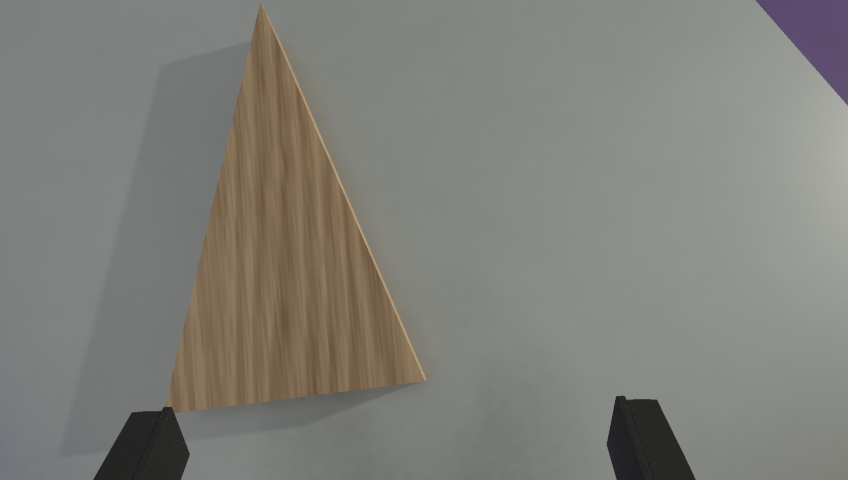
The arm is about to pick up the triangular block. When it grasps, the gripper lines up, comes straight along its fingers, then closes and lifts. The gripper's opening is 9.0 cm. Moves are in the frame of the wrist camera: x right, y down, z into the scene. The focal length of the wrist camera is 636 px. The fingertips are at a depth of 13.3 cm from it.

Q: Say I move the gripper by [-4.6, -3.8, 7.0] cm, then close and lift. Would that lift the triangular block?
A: Yes

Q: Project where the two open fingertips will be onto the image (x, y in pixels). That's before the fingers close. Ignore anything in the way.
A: [122, 247] and [402, 239]

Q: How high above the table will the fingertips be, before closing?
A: 1.5 cm
